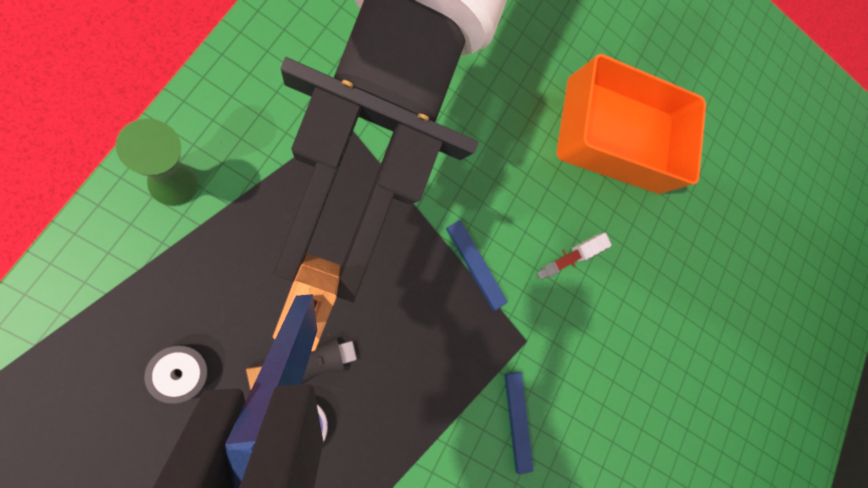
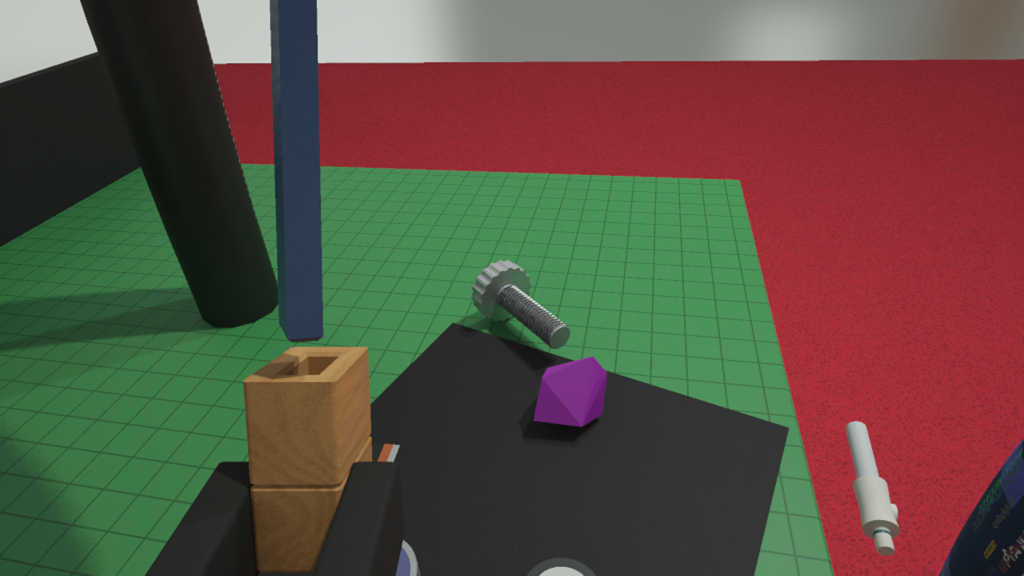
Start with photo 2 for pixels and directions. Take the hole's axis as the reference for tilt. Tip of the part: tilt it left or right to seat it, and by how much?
Right by 1.6°
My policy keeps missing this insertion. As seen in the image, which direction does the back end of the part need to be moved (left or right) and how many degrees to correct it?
Left, 1.6 degrees
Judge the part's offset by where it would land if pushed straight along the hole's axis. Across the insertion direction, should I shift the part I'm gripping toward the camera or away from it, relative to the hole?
I should shift it away from the camera.
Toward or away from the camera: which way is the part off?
Toward the camera
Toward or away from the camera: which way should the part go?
Away from the camera
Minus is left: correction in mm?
1.8 mm
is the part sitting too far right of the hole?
no
